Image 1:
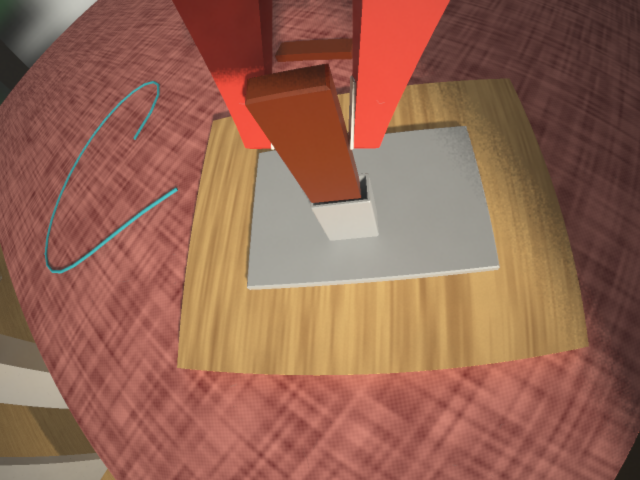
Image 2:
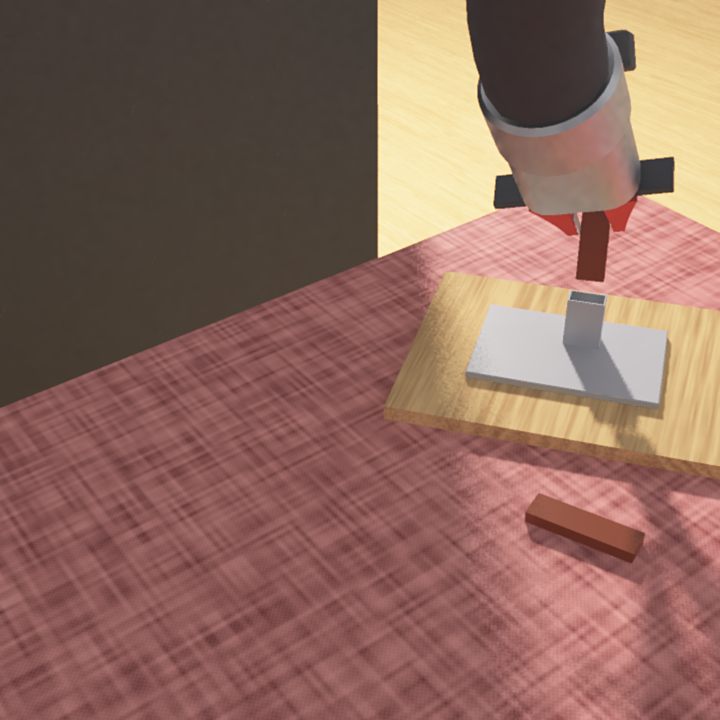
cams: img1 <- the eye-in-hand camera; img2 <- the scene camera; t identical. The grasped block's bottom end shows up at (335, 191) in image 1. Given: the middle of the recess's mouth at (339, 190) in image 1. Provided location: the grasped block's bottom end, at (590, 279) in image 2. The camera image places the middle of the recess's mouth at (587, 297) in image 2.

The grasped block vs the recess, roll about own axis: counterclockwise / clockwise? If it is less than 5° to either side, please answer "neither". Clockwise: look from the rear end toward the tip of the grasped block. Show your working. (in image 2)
Across its tip, its midline runs from (577, 277) to (603, 280)
Matched to the recess, that would run from (577, 277) to (603, 280)
So it's rolled about 0°
Final answer: neither

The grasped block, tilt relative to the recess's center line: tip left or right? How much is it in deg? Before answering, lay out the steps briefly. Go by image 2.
Tip at (590, 279)
30 mm back along its center line: (594, 235)
If it were straight, that would be at (595, 238)
The difference has a component of 1.3 px left
At about 1.64 px/mm, that's 1.3 / 1.64 = 0.8 mm
Its rear end leans asin(0.8 / 30) = 2° that way, so its tip points right
Final answer: Right, 2°

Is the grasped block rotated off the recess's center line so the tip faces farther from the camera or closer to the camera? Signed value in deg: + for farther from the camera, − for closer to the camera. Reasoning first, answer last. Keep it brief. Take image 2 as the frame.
If it were straight, the grasped block would be seen about 59° from end-on
It's seen about 67° from end-on
Its rear end leans 67 - 59 = 8° farther from the camera, so its tip points closer to the camera
Final answer: -8

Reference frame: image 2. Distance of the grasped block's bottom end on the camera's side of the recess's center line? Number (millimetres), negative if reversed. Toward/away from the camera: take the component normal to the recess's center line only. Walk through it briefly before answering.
Image 2: tip at (590, 279), recess at (587, 297)
Image 1: tip at (335, 191), recess at (339, 190)
Let g be the gap along the axis, d the offset away from image 2's camera, and s the offset to the right in image 2
s ≈ 0.0 mm
In image 2 it looks 11.6 mm out along the axis: 0.84 g + 0.53 d = 11.6
In image 1 it looks 0.0 mm out along the axis: 0.53 g - 0.82 d + 0.19 s = 0.0
Solving: g = 9.8 mm, d = 6.3 mm
Final answer: -6.3

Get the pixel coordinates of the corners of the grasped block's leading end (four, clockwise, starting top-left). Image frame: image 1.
(313, 186), (357, 181), (359, 196), (313, 201)

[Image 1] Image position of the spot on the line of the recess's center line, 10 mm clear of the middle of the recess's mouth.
(334, 176)

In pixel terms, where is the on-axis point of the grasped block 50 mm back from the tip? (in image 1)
(300, 113)

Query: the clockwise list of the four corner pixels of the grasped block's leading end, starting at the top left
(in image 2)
(577, 276), (603, 279), (602, 282), (576, 279)

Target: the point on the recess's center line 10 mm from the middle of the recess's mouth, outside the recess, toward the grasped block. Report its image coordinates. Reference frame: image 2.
(589, 284)

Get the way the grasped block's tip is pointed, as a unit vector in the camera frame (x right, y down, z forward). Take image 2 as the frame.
[0.00, 0.89, 0.46]

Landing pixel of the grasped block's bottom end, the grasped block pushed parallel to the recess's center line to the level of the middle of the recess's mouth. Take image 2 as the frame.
(588, 292)

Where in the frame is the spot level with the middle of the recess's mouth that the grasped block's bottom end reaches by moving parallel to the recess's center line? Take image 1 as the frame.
(340, 204)

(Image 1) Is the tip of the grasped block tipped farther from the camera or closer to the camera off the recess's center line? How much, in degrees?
Farther, 9°

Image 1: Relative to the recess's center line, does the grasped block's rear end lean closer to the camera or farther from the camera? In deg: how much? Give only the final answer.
Closer, 9°
